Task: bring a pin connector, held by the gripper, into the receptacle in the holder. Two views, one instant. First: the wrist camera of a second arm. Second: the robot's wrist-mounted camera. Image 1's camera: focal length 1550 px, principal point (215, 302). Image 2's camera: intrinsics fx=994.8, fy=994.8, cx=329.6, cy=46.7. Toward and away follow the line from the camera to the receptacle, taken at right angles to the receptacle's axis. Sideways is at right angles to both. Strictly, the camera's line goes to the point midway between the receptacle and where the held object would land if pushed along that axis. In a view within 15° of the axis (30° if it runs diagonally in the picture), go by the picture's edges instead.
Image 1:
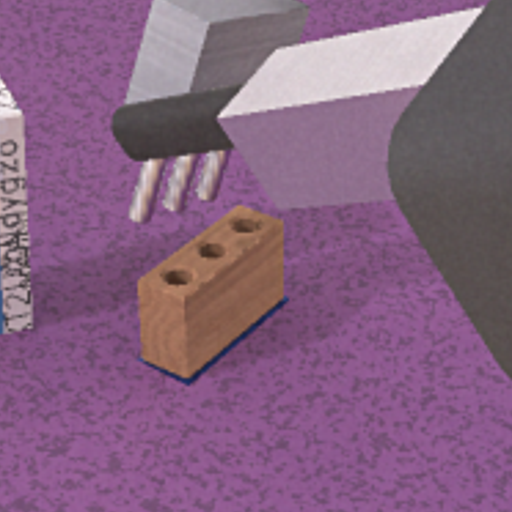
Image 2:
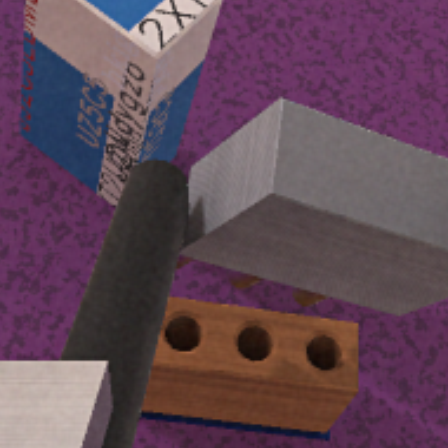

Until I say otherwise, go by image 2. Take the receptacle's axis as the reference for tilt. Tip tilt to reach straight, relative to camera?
3° toward the camera.
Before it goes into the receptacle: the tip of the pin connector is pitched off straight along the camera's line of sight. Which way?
Away from the lens
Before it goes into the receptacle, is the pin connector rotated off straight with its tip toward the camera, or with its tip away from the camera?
It's rotated with its tip away from the camera.
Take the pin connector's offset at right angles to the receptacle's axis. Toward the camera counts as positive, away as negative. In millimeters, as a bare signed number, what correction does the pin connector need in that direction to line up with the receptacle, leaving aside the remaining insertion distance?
3.6
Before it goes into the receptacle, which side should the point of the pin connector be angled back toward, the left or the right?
It should be angled back toward the right.
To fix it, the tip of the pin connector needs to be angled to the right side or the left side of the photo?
It needs to be angled to the right side.
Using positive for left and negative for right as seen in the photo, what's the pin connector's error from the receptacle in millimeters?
+7.1 mm
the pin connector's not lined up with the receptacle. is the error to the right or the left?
to the left
